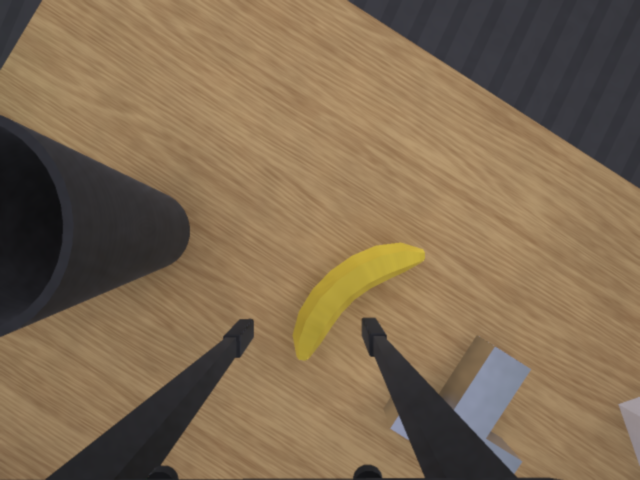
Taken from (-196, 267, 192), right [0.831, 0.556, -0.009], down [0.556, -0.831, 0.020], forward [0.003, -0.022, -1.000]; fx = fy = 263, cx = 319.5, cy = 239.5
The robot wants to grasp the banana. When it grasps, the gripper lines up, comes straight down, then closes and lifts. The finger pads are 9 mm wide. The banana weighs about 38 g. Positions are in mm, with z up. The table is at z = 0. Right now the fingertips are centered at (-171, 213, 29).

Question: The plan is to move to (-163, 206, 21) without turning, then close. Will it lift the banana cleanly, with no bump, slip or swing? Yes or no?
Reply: No

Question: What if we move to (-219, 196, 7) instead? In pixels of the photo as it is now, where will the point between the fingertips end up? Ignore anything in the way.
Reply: (240, 300)

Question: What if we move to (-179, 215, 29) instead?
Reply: (297, 318)

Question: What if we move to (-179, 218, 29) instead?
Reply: (300, 314)
